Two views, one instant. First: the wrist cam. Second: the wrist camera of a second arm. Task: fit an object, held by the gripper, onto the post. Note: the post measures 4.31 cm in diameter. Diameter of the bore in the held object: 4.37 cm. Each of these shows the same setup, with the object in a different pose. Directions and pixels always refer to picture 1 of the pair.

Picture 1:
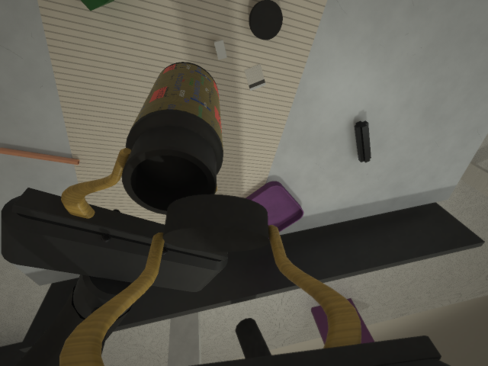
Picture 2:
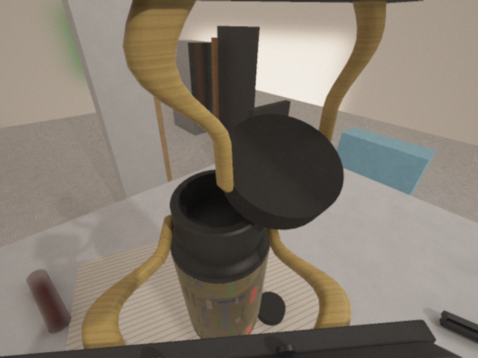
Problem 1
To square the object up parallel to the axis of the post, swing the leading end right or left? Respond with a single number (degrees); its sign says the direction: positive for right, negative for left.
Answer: -2.3
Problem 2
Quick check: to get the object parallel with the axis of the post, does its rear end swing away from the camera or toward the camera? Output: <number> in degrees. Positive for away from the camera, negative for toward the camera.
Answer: -22.4
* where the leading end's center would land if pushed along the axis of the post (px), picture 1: (218, 200)
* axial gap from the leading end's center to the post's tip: 9 mm

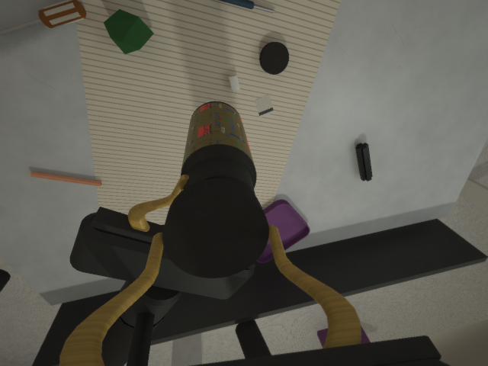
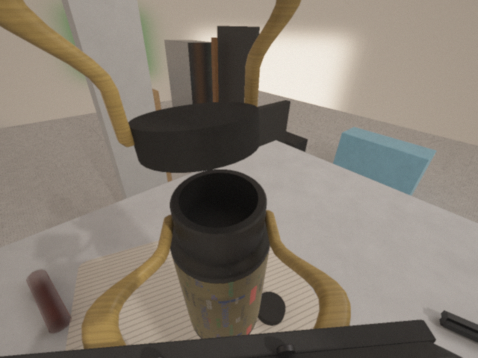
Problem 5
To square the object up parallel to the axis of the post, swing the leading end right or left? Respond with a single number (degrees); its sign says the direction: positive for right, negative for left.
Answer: 1.8
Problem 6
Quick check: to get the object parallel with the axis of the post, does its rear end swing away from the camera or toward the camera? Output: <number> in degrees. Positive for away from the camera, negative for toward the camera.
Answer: 12.5
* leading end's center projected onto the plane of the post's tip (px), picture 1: (215, 194)
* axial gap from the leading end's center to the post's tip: 22 mm

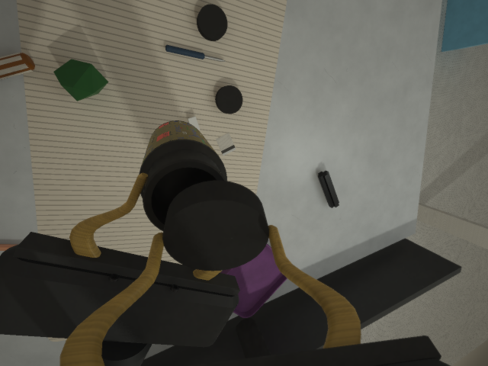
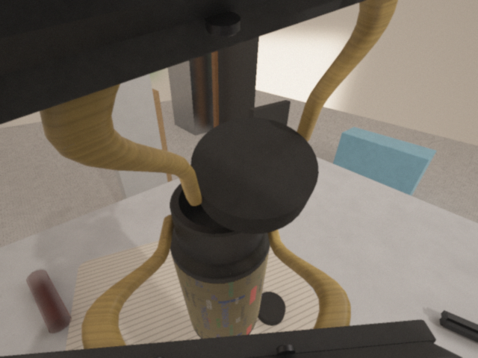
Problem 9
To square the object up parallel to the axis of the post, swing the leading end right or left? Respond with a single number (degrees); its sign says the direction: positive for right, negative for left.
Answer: -12.5
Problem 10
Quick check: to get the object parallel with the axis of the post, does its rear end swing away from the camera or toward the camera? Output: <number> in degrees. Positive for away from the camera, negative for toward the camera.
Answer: -12.6
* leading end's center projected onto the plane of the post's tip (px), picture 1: (213, 210)
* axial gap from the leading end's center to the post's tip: 9 mm

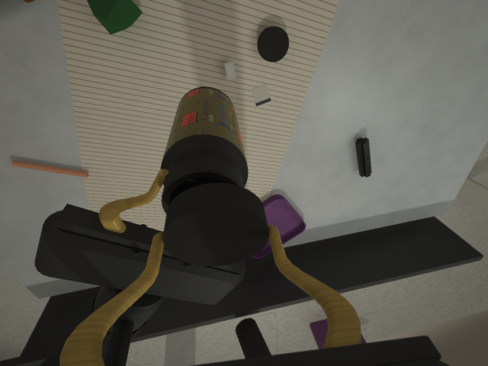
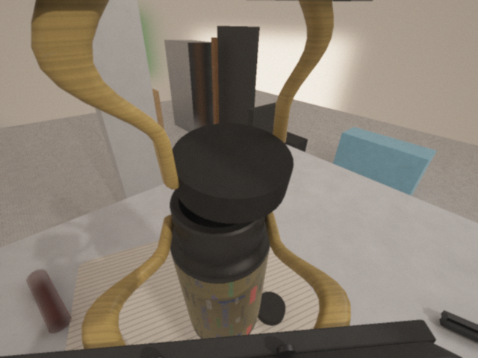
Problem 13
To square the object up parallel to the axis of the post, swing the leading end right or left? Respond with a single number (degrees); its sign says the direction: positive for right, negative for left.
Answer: 0.1
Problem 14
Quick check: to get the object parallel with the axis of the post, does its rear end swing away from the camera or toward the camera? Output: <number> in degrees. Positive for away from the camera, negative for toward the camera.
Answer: -5.2
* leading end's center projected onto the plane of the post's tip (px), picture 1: (216, 205)
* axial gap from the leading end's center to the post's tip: 8 mm

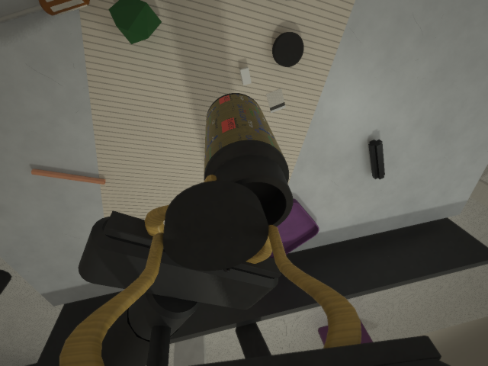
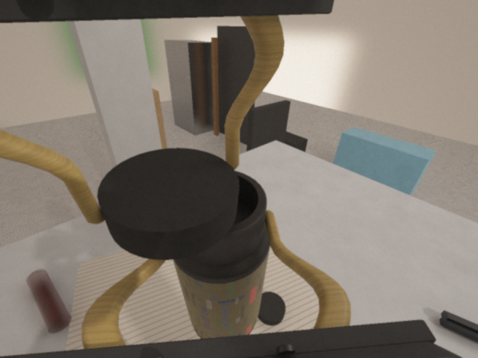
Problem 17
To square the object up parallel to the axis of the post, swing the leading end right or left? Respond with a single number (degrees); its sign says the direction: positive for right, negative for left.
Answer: 4.3
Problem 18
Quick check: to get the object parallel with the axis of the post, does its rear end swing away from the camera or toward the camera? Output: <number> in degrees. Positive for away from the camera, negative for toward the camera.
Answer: -0.4
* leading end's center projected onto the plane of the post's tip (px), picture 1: (215, 212)
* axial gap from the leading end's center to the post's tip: 5 mm
